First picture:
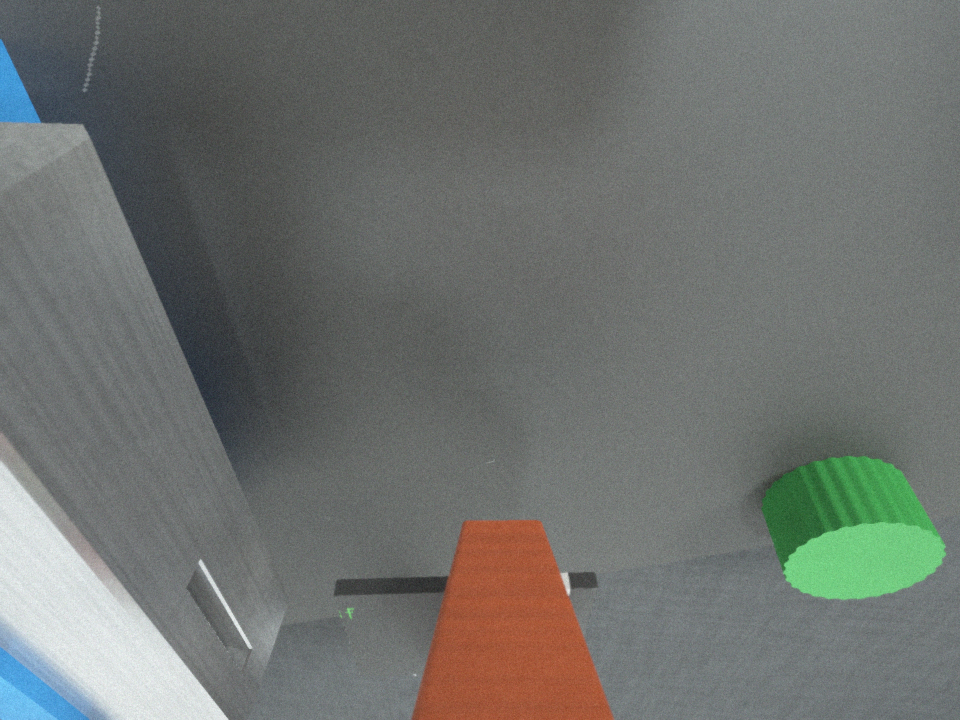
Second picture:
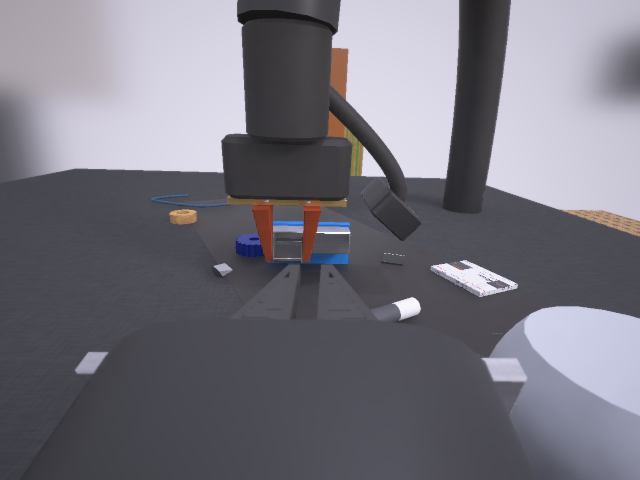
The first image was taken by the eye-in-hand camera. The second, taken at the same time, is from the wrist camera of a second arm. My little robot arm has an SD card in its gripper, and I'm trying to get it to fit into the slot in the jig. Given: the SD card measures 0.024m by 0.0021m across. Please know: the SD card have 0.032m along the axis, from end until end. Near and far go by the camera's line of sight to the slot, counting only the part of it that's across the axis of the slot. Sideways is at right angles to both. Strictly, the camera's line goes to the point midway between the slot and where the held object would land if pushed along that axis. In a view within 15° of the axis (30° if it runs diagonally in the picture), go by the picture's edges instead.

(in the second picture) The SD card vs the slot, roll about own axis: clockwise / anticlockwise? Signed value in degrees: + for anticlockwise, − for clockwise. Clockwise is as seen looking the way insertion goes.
0
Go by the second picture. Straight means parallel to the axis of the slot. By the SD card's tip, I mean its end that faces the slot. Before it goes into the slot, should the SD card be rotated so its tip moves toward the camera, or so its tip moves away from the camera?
It should be rotated so its tip moves away from the camera.
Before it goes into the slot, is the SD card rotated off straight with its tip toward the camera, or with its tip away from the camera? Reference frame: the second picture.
It's rotated with its tip toward the camera.
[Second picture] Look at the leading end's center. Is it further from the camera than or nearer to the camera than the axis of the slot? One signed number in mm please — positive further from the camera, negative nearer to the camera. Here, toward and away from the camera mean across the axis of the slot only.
0
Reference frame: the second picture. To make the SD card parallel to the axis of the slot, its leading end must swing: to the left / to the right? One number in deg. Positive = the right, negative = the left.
1
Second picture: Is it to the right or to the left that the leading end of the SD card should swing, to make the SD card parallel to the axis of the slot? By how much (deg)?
Right, 1°
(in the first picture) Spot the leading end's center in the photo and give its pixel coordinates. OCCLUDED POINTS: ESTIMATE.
[348, 632]
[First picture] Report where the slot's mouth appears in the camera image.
[223, 621]
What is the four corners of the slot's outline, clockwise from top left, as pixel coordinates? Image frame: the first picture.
[200, 562], [251, 649], [243, 672], [188, 587]
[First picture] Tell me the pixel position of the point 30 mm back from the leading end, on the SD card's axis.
[570, 625]
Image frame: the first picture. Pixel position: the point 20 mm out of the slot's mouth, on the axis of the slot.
[367, 634]
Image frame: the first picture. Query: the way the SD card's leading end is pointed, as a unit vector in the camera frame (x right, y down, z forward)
[-1.00, 0.02, -0.02]
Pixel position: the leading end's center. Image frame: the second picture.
[288, 245]
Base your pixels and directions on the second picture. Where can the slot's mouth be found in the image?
[289, 239]
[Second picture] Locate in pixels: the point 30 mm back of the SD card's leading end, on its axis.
[287, 260]
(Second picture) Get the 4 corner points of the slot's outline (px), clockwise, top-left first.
[276, 238], [301, 238], [301, 241], [276, 241]
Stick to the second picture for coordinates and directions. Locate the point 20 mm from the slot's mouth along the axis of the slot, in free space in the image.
[288, 246]
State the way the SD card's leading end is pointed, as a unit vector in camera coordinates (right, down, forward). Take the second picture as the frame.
[-0.04, -0.42, 0.91]
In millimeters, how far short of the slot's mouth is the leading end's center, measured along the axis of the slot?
18 mm
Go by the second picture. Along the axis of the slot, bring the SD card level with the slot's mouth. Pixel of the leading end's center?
[289, 239]
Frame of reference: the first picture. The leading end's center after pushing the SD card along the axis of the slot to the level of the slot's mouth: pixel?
[222, 621]
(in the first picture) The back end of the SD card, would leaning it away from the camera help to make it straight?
No
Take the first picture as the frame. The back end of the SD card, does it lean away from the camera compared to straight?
Yes
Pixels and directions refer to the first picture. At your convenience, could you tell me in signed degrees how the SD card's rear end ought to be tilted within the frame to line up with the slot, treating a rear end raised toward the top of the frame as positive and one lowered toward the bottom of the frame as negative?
-6°
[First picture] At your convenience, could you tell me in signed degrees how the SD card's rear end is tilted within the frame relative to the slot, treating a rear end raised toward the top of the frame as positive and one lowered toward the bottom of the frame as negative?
+6°
